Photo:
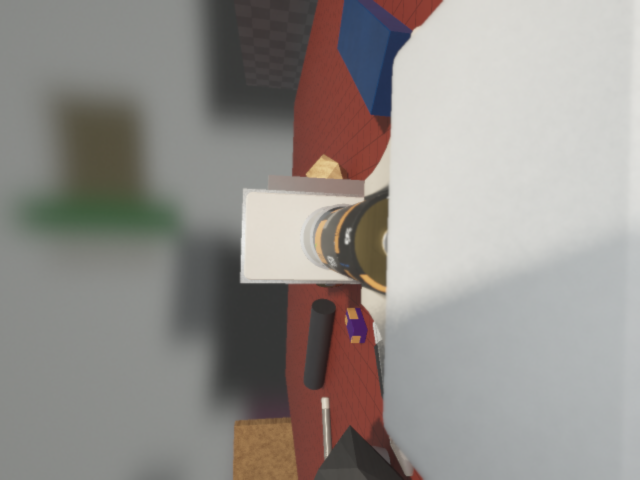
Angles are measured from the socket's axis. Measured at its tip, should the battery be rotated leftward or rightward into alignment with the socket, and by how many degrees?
Rightward, 2.1°
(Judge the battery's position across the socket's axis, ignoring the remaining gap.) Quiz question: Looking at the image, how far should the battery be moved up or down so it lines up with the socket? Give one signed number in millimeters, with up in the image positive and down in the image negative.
+1.9 mm
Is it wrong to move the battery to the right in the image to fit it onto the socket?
No
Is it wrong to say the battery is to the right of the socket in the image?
Yes
